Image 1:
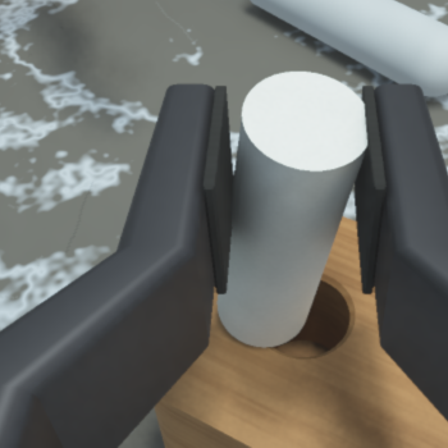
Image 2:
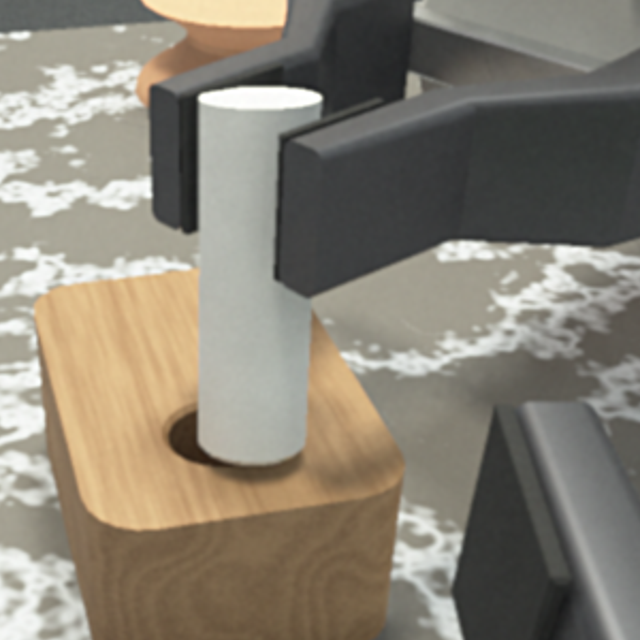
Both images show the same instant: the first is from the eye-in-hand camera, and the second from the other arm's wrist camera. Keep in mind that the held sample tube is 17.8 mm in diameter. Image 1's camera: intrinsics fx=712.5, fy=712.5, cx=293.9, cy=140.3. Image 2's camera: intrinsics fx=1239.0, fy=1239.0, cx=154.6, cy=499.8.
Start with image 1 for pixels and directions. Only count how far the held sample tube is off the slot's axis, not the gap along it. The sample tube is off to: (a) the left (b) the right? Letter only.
a
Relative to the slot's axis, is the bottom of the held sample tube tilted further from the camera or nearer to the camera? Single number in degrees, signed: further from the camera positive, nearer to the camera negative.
8
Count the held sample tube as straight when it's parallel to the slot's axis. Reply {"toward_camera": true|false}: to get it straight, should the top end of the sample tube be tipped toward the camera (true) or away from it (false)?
{"toward_camera": false}
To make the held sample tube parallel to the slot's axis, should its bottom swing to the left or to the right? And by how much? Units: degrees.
8° right
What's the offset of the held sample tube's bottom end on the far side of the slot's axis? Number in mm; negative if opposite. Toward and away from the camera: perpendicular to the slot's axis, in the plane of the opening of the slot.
0.5
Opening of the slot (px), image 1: (303, 312)
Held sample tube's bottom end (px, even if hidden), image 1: (262, 305)
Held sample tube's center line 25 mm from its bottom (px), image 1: (278, 238)
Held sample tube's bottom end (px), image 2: (251, 444)
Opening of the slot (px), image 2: (221, 431)
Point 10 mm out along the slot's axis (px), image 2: (221, 382)
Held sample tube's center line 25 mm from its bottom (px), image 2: (255, 300)
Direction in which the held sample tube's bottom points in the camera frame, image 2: [0.01, 0.89, 0.45]
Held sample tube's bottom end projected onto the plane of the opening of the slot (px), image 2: (251, 453)
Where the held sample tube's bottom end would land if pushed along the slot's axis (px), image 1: (262, 310)
